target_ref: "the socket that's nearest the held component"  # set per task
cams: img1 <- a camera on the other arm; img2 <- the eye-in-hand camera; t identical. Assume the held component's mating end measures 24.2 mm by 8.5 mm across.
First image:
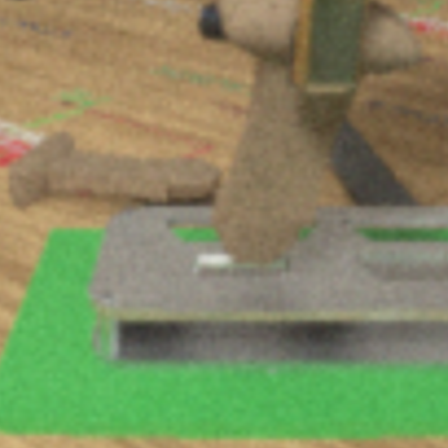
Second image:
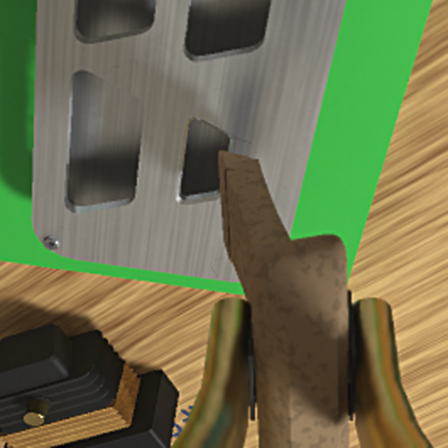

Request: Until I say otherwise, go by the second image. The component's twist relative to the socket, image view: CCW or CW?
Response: CCW
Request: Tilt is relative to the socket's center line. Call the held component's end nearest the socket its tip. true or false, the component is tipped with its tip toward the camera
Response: false
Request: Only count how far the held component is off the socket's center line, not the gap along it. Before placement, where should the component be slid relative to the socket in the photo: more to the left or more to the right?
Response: It should be slid more to the left.
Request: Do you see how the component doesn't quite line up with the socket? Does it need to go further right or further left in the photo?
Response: It needs to go further left.
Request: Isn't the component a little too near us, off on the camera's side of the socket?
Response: Yes
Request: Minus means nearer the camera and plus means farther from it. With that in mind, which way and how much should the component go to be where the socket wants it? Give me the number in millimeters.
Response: +2.1 mm
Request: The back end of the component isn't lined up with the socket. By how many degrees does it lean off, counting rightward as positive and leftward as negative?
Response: +13°
